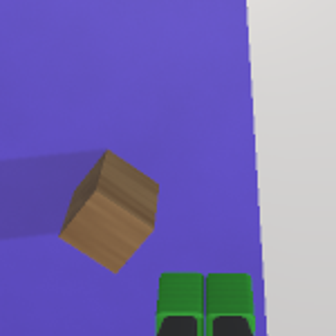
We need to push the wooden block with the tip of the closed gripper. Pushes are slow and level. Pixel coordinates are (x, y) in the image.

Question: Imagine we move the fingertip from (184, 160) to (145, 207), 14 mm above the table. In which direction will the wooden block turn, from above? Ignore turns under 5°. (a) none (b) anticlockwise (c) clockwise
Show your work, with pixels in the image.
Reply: In the image, it goes mostly down.
The center of mass is at (111, 209).
The push's line passes right of the center of mass.
Pushing down, right of the center of mass, turns it clockwise.
Answer: c
